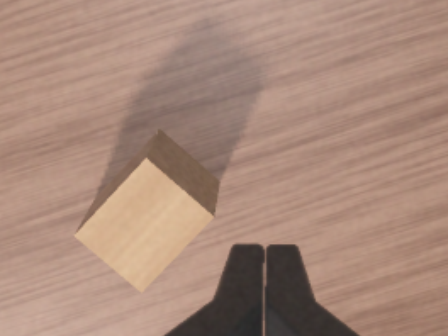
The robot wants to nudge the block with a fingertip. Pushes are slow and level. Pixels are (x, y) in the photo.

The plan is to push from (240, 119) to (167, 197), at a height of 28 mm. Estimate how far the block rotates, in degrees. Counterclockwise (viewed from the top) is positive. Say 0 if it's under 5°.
0
